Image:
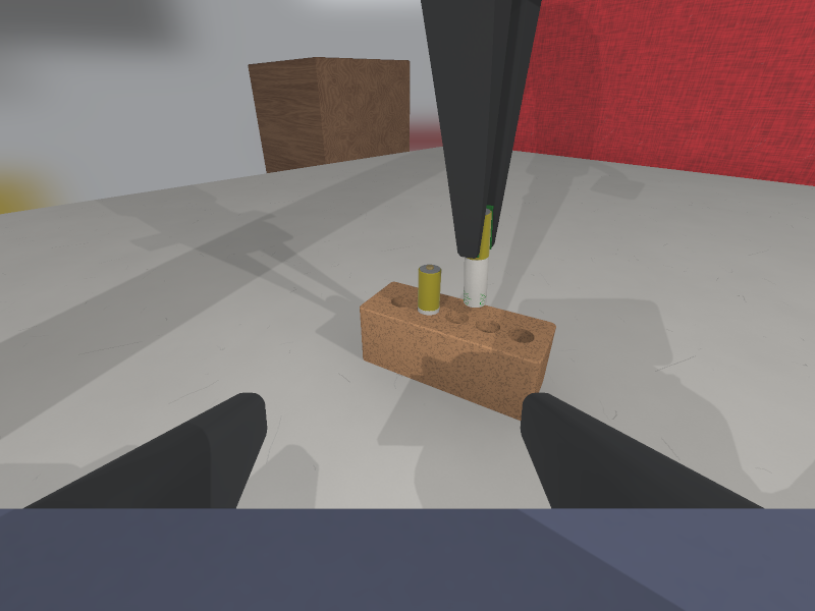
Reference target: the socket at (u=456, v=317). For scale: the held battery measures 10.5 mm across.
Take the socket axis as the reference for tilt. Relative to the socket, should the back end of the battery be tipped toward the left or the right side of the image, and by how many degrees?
Toward the right side, 3 degrees
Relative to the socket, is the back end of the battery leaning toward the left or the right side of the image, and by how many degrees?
Toward the left side, 3 degrees
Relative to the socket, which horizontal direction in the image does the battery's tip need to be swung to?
Left
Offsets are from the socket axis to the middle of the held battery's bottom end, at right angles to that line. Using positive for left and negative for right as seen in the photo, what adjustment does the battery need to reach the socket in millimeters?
+7.5 mm
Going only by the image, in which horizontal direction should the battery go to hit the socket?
Leftward
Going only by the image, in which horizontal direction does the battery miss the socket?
Rightward
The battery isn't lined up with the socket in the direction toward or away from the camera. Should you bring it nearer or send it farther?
Nearer
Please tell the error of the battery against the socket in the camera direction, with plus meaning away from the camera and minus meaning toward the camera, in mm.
+6.4 mm
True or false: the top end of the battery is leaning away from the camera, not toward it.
False
